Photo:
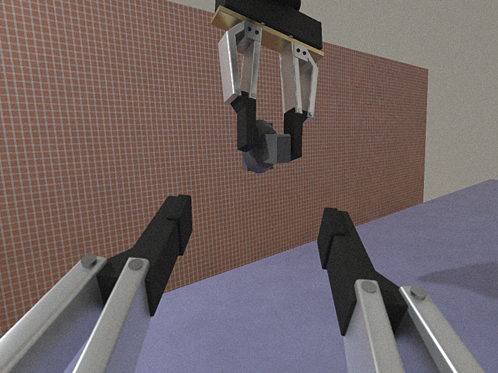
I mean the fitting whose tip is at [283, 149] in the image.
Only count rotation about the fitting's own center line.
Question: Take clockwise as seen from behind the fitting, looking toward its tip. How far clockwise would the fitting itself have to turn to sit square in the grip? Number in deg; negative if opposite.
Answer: -14

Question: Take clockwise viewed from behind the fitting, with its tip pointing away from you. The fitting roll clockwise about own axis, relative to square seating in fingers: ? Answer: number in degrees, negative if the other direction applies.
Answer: +14

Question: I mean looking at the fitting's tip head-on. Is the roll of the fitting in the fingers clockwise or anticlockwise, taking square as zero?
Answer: anticlockwise

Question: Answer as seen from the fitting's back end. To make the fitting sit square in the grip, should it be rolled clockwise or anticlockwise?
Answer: anticlockwise
